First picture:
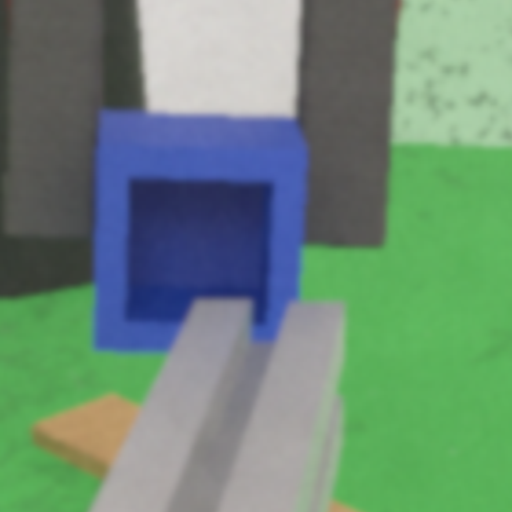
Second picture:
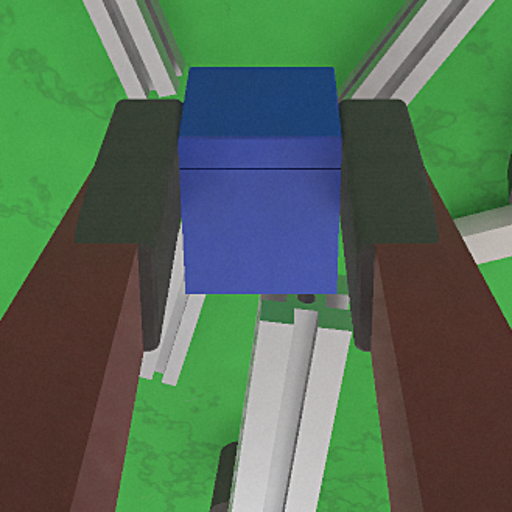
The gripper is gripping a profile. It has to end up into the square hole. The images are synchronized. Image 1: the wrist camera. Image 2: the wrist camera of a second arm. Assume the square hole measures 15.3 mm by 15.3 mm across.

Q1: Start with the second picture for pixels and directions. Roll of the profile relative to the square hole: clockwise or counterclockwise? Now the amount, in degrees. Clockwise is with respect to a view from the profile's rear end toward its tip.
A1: Counterclockwise, 2 deg
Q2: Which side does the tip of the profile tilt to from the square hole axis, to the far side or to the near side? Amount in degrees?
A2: 0 deg
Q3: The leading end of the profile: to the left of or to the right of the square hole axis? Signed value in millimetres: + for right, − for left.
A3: 7.1
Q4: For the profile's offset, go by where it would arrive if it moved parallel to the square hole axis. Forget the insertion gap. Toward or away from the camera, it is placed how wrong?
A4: Too far away from the camera
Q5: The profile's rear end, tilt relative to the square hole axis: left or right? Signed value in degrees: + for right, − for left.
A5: -7
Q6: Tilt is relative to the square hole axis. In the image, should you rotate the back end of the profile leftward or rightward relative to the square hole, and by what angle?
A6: Rightward, 7°
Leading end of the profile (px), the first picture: (269, 374)
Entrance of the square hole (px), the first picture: (198, 252)
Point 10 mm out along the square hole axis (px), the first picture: (200, 270)
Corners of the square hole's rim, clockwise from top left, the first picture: (128, 177), (274, 181), (267, 325), (124, 321)
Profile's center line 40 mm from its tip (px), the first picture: (234, 479)
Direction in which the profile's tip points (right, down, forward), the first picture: [0.12, -0.38, 0.92]
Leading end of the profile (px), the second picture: (306, 297)
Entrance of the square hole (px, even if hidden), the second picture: (261, 250)
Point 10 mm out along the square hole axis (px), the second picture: (262, 302)
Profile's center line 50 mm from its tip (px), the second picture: (270, 506)
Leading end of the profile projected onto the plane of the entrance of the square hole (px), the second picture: (307, 217)
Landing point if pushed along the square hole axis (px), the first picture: (262, 339)
